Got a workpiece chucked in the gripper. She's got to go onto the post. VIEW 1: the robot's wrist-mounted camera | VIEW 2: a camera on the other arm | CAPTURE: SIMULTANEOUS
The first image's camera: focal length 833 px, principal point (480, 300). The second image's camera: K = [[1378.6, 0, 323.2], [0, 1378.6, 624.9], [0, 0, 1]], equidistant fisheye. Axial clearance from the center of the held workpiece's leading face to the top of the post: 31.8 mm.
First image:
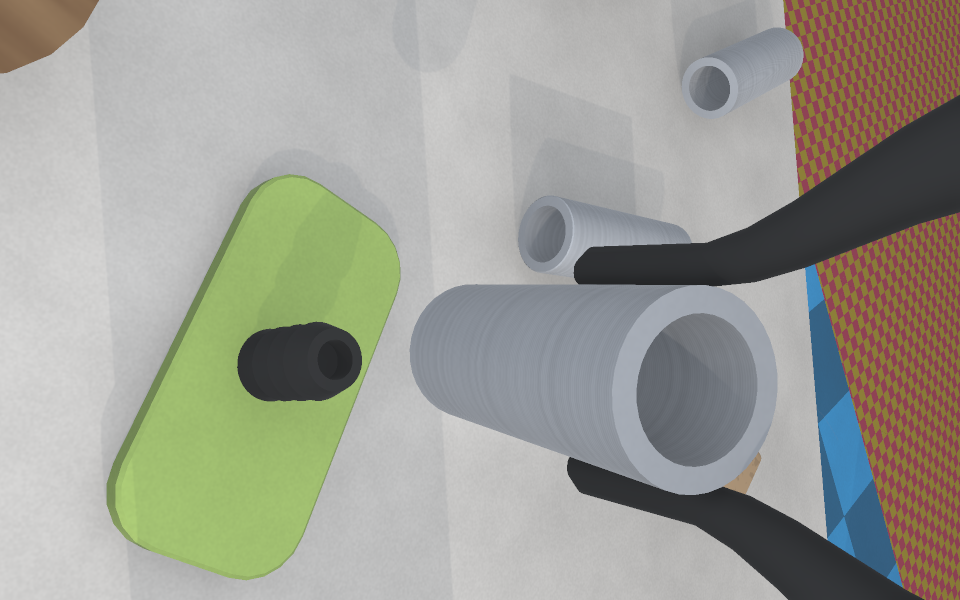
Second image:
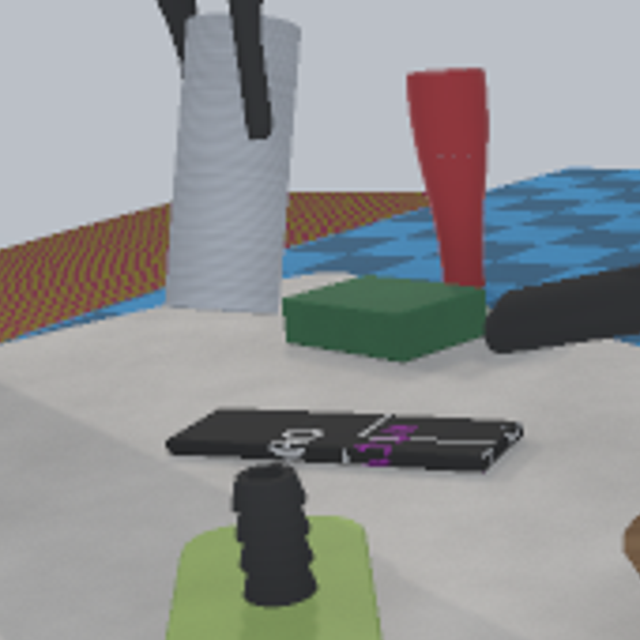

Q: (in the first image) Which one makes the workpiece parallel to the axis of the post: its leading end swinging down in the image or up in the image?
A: down

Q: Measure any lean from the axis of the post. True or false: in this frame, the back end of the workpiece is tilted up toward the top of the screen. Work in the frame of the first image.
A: False
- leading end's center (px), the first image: (471, 350)
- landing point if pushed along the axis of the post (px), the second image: (244, 479)
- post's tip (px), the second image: (265, 473)
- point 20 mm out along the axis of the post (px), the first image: (402, 354)
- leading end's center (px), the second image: (221, 310)
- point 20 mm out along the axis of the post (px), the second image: (251, 369)
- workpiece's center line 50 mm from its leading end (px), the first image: (690, 388)
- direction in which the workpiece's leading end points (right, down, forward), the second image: [-0.08, 0.98, 0.21]

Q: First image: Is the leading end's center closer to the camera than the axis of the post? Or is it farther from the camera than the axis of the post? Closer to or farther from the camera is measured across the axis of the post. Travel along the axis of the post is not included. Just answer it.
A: farther
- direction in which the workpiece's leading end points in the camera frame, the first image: [-0.44, -0.02, 0.90]

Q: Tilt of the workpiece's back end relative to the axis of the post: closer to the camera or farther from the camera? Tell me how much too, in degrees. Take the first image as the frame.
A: closer, 16°

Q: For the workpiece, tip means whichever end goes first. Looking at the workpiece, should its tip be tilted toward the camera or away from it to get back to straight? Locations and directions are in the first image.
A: toward
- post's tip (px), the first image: (335, 359)
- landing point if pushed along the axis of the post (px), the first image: (355, 359)

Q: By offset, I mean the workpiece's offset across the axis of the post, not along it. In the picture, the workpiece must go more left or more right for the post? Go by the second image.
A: More right

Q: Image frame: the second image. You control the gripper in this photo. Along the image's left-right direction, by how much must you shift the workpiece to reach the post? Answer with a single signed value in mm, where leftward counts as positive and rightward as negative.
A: -3.9 mm

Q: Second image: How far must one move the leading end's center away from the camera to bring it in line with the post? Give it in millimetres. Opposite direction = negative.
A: 1.6

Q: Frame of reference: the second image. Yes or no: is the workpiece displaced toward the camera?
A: Yes
